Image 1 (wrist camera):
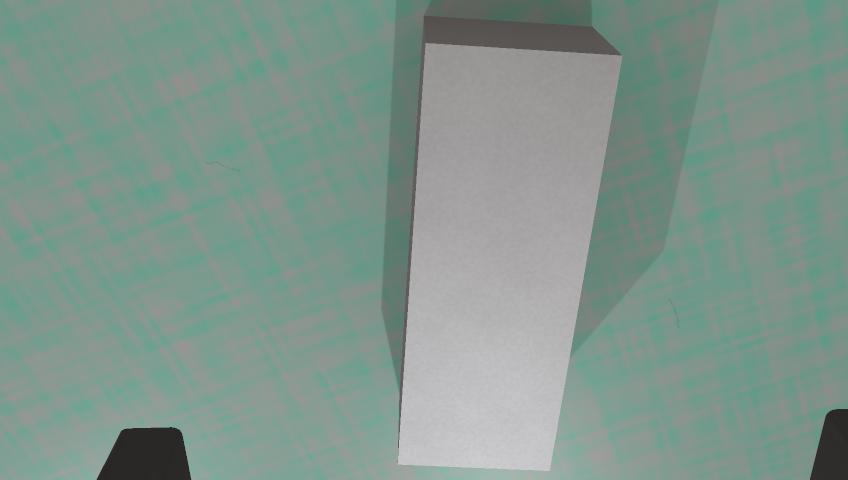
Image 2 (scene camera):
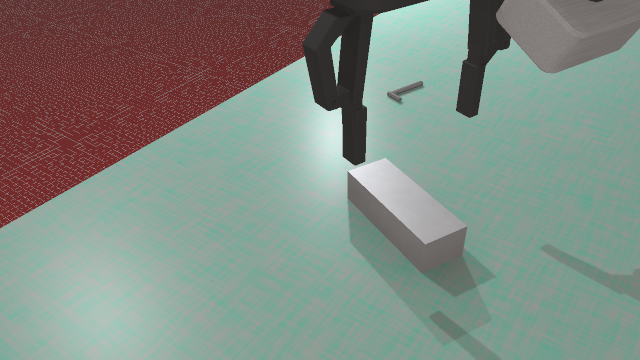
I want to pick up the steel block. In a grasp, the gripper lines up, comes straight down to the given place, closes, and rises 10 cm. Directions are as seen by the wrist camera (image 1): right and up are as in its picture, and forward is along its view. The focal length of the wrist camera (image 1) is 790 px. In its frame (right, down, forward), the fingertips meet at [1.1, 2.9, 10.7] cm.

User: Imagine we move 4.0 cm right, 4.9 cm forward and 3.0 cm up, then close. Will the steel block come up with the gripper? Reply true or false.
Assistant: false

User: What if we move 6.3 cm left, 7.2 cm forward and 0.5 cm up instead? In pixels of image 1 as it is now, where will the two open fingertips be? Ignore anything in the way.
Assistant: [7, 349] and [382, 339]

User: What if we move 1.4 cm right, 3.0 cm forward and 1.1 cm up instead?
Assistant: [324, 350] and [812, 336]

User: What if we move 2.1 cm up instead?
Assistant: [189, 306] and [816, 289]

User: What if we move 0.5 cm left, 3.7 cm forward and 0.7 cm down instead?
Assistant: [222, 441] and [688, 429]

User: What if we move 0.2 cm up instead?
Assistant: [189, 448] and [816, 431]

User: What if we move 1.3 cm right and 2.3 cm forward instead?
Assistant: [311, 423] and [825, 409]
